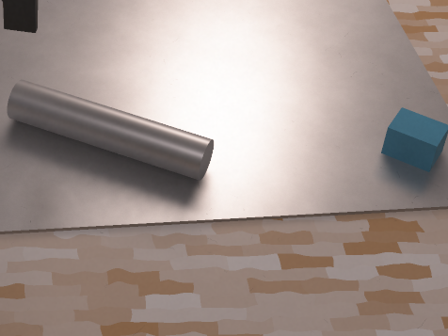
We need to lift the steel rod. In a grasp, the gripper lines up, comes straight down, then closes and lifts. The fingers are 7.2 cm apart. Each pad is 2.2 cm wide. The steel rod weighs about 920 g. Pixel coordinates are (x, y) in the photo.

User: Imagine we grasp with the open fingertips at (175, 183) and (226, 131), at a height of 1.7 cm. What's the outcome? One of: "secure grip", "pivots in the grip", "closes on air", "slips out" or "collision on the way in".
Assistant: pivots in the grip
